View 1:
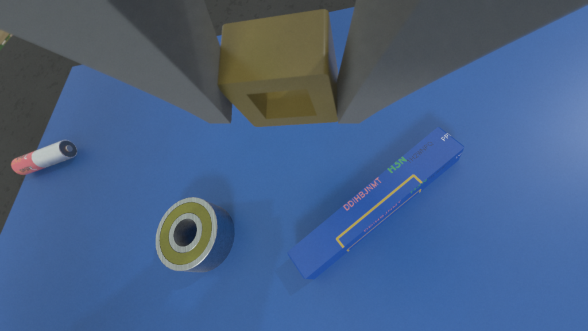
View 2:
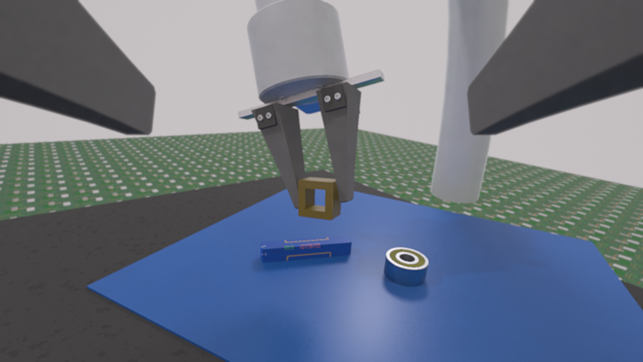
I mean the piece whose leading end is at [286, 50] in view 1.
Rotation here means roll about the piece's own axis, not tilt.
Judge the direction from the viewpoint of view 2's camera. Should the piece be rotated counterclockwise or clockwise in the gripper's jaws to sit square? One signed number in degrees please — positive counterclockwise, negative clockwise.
13
